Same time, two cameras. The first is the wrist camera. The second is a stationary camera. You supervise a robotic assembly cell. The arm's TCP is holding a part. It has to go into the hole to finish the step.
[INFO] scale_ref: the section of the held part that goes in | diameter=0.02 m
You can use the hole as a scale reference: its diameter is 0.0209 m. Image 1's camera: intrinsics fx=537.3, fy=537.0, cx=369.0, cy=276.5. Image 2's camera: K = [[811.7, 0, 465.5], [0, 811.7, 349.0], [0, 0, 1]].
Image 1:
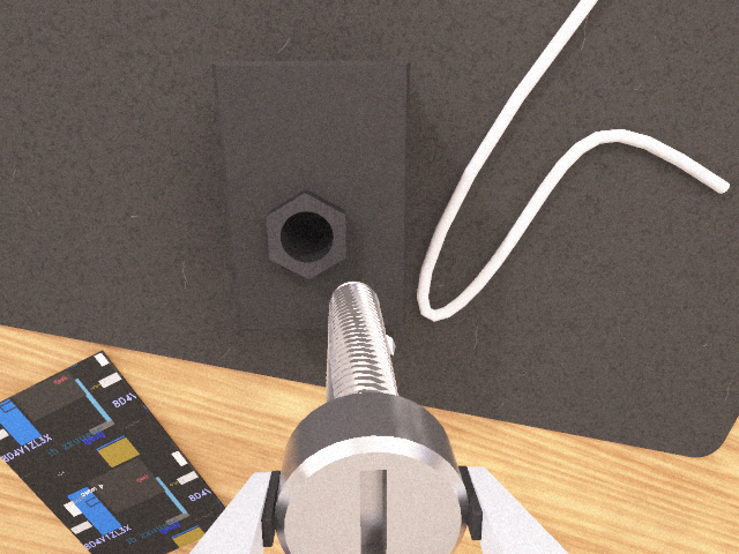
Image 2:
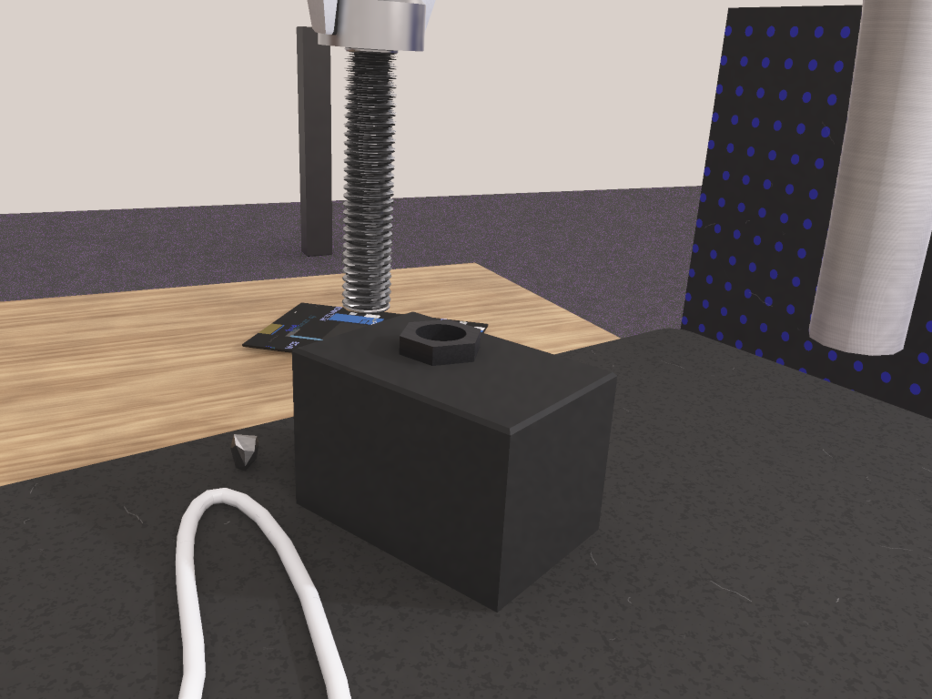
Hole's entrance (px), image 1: (307, 237)
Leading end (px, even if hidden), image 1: (353, 303)
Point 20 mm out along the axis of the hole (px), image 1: (304, 252)
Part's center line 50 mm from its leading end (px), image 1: (359, 363)
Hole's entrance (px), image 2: (441, 332)
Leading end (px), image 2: (366, 306)
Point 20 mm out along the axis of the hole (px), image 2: (442, 285)
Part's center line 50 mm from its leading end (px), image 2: (368, 183)
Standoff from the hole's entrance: 9 mm
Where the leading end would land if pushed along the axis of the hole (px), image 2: (366, 327)
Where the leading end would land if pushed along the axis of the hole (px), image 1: (353, 295)

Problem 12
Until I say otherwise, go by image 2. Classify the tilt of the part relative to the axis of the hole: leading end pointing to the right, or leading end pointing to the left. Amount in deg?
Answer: Left, 1 deg

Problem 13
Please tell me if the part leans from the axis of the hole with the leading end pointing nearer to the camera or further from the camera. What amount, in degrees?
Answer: Further, 1 deg

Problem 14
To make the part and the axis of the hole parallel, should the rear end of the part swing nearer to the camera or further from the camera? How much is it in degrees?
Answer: Further, 1 deg

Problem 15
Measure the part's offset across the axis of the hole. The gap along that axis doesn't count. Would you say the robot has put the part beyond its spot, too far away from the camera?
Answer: Yes

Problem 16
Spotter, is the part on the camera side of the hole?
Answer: No

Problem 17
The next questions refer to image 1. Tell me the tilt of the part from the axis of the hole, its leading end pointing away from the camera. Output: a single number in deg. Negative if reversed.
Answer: 1
